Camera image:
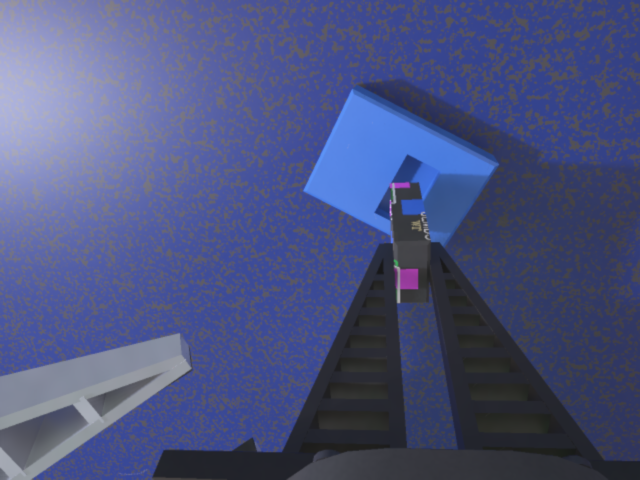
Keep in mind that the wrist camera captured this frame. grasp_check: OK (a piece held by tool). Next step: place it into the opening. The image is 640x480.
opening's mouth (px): [406, 192]

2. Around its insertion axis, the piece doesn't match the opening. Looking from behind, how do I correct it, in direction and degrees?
Clockwise by 29°
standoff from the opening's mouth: 6.9 mm
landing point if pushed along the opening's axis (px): [404, 203]
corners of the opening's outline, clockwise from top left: [407, 154], [441, 171], [406, 229], [374, 212]

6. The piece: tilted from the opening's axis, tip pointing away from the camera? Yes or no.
no

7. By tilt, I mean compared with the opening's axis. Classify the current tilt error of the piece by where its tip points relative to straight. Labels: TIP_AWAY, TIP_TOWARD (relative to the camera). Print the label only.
TIP_TOWARD
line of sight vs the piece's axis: 27°

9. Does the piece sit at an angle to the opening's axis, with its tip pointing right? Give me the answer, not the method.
no
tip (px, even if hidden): [404, 209]
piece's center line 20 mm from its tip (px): [407, 237]

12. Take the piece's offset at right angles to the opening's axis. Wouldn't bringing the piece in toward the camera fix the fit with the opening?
Yes

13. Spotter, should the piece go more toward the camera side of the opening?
Yes
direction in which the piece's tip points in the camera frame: [0.09, -0.50, 0.86]
